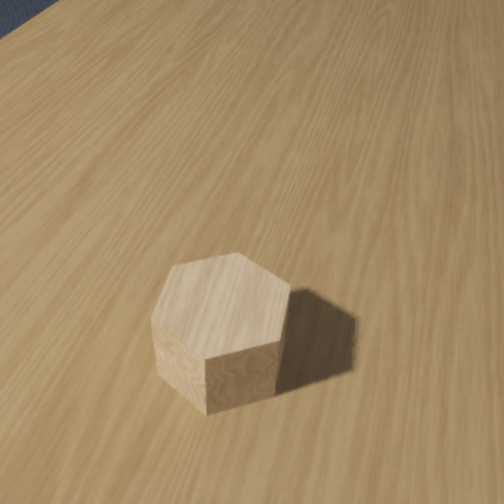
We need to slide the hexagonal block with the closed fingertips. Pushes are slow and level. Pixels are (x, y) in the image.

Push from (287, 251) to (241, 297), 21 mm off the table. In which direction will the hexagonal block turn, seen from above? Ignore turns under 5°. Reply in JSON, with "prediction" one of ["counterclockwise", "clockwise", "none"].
{"prediction": "none"}
